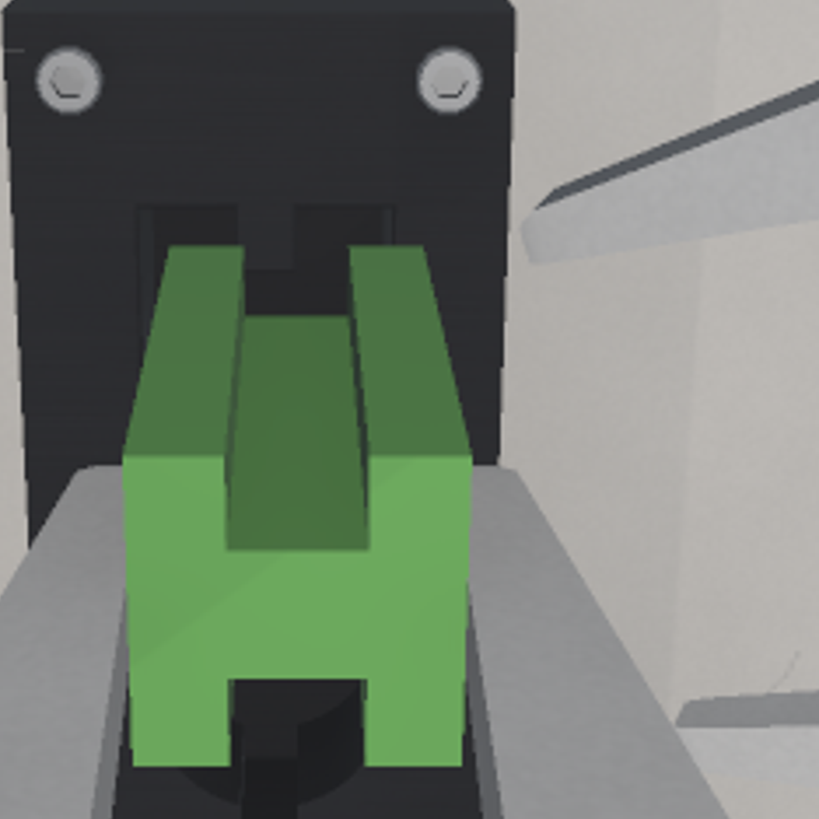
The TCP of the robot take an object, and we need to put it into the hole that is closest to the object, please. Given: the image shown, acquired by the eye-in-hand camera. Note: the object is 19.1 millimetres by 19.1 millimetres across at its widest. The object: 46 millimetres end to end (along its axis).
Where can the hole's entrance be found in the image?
(266, 331)

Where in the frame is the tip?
(296, 366)

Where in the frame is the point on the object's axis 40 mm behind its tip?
(297, 575)

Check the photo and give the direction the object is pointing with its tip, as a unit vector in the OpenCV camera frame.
[0.00, -0.37, 0.93]

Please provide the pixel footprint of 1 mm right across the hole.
11.5

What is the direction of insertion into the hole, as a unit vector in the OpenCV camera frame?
[0.00, -0.37, 0.93]

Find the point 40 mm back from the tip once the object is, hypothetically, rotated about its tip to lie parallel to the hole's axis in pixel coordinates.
(296, 575)

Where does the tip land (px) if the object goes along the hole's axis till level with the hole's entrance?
(296, 293)

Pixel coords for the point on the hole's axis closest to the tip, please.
(262, 408)

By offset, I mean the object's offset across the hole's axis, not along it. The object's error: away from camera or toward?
Toward the camera.

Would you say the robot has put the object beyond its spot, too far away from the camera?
No
